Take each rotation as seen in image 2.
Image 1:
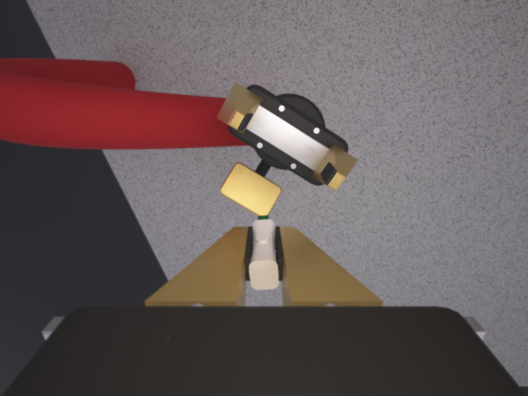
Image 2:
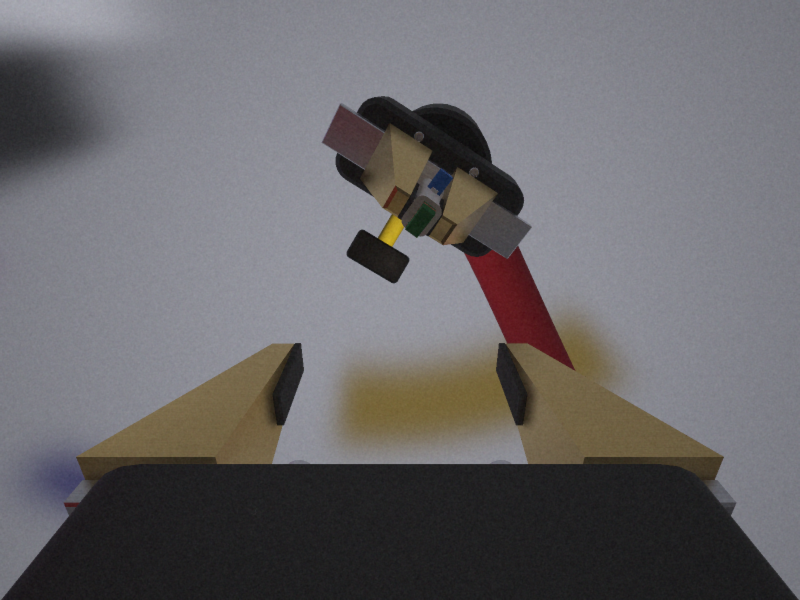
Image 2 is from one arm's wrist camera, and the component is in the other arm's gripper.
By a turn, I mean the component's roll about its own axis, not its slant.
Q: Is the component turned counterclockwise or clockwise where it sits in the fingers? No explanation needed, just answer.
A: Clockwise
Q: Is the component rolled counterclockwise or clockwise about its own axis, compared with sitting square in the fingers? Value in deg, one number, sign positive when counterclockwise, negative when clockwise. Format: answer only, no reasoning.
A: -5
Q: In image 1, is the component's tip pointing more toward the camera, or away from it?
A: Away
